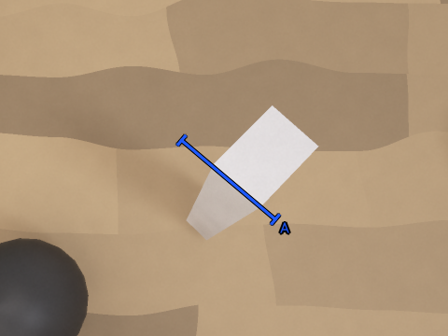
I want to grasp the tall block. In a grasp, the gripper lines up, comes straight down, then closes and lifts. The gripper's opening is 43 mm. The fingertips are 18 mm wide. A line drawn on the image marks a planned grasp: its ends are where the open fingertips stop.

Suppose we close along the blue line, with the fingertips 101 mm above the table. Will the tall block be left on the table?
No.
